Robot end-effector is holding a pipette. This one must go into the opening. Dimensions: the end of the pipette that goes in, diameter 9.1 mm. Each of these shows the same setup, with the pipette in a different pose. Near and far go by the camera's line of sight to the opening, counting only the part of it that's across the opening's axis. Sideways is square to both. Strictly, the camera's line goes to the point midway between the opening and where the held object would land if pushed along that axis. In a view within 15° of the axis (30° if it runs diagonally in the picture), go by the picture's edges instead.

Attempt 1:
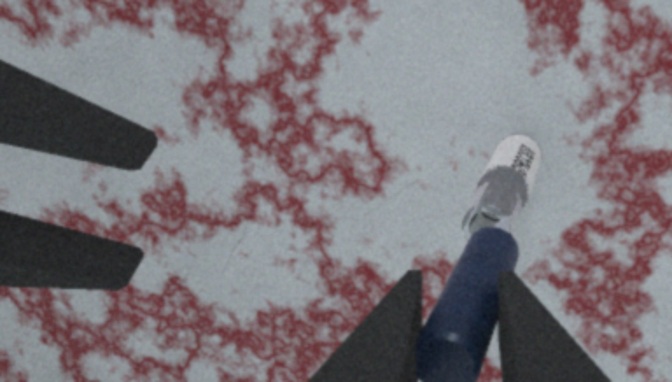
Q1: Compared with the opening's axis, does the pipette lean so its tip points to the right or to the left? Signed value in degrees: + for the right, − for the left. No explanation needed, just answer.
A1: 1
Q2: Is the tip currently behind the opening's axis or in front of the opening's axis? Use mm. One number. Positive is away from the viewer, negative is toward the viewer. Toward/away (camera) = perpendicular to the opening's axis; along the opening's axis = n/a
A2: -5
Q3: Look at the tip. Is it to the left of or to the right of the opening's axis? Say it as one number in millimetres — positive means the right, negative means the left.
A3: 4
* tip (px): [506, 219]
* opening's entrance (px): [486, 228]
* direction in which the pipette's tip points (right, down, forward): [0.17, -0.37, 0.91]

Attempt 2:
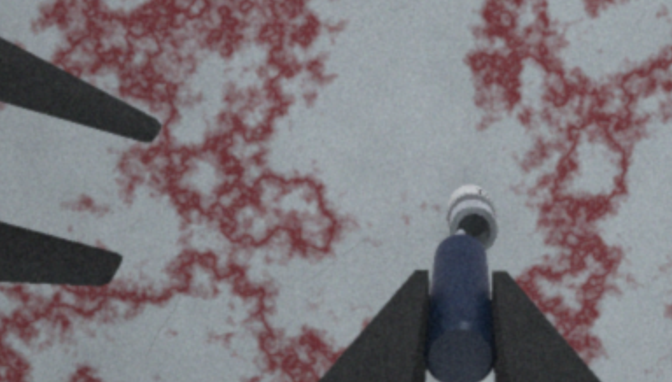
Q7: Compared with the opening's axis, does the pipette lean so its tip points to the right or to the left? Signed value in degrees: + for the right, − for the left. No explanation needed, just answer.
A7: 0
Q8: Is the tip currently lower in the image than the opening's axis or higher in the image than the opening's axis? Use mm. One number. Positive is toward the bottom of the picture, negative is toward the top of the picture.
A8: -1
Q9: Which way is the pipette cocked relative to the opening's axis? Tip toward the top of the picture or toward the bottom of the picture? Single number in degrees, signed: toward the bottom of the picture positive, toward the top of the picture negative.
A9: -10
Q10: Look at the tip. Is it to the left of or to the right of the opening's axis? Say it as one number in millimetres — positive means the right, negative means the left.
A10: -4
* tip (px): [460, 232]
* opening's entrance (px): [473, 230]
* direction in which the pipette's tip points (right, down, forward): [-0.04, -0.29, 0.95]

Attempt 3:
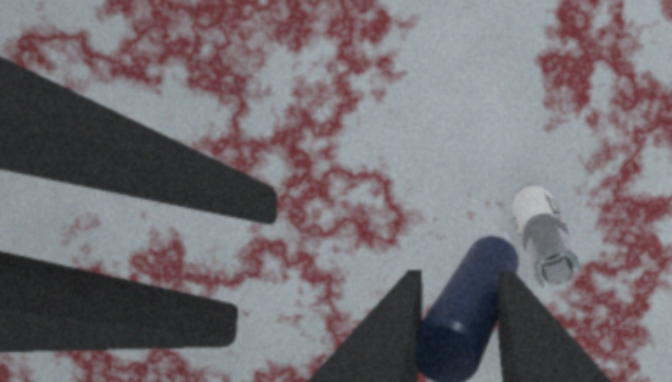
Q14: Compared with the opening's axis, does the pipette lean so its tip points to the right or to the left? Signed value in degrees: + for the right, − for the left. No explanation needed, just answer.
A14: 12
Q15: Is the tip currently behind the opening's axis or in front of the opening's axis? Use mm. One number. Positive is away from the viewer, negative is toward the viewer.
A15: -20
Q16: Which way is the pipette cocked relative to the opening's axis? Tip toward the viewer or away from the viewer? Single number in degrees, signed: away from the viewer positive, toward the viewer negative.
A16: 4
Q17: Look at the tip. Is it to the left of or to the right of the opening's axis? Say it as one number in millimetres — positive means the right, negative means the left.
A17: -12
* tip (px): [506, 235]
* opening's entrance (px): [557, 269]
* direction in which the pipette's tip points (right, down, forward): [0.17, -0.28, 0.95]

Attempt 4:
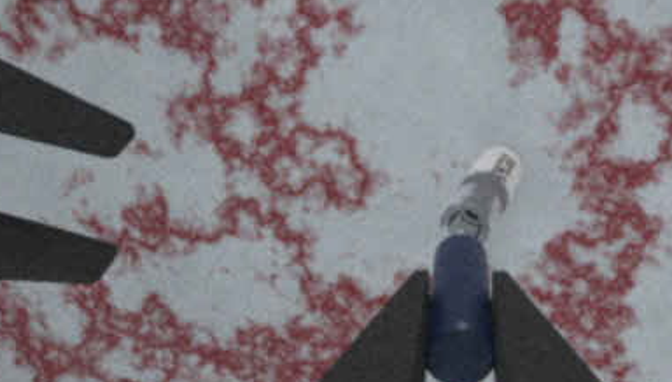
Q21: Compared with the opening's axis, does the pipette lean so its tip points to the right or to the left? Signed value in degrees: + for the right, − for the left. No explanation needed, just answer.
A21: -9
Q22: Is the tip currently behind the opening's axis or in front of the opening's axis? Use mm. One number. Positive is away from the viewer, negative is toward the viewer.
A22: 2
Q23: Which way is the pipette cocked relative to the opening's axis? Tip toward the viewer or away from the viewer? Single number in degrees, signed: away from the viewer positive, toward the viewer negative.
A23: 6
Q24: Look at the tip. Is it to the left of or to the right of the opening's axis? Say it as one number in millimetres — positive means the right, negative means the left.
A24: 0
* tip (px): [460, 232]
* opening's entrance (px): [464, 226]
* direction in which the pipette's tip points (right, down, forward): [-0.04, -0.29, 0.95]

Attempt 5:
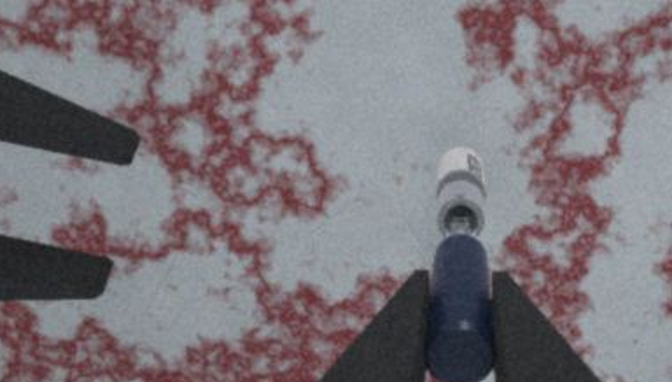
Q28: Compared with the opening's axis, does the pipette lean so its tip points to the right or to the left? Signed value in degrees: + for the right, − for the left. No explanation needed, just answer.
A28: 0
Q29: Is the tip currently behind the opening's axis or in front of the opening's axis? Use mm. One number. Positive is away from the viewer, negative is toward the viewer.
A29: 0
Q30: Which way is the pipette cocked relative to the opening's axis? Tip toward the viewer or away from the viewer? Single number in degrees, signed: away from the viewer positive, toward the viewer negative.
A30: 0
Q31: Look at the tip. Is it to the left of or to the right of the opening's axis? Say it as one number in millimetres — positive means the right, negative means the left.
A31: 0
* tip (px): [460, 232]
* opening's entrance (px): [460, 221]
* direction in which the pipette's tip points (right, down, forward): [-0.04, -0.29, 0.95]
